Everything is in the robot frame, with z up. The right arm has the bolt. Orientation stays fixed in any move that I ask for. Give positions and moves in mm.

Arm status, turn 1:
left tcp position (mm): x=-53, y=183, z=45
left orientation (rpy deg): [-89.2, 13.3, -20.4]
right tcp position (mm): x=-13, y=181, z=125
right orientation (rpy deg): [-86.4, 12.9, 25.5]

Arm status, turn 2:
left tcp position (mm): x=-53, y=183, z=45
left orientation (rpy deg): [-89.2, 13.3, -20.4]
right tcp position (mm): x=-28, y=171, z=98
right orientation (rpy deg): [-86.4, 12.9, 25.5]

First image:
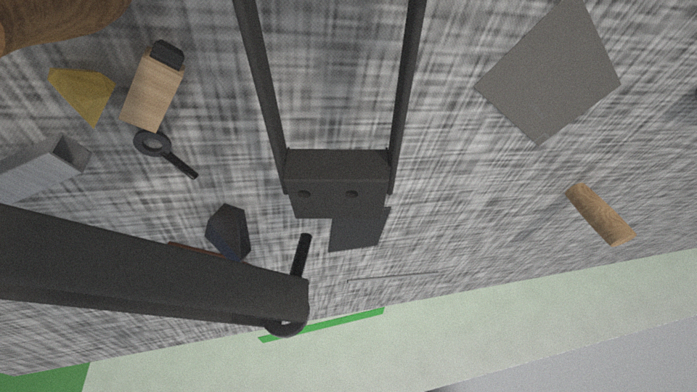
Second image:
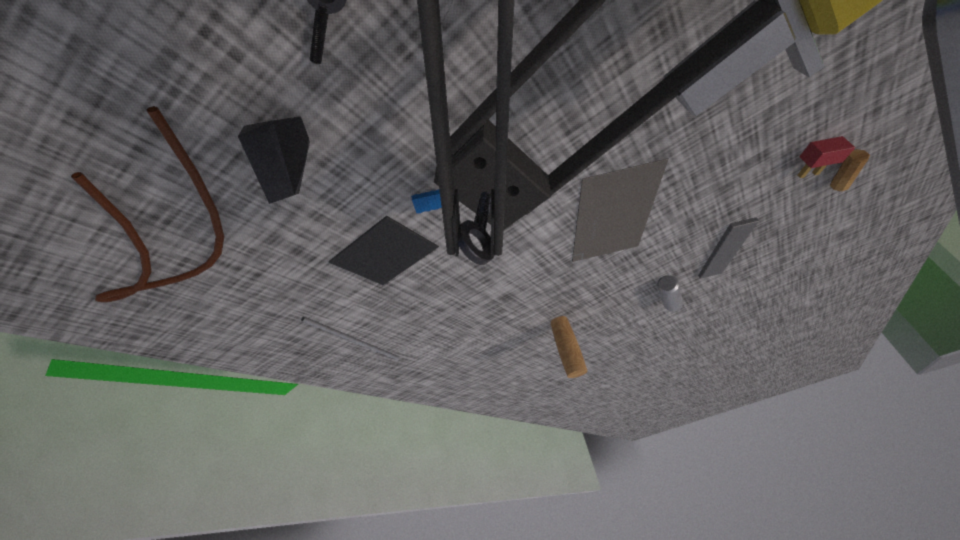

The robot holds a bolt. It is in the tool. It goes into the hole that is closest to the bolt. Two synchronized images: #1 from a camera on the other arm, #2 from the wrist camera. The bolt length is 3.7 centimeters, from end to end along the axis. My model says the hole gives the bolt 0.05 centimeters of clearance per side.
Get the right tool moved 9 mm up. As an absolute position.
x=-28, y=171, z=107
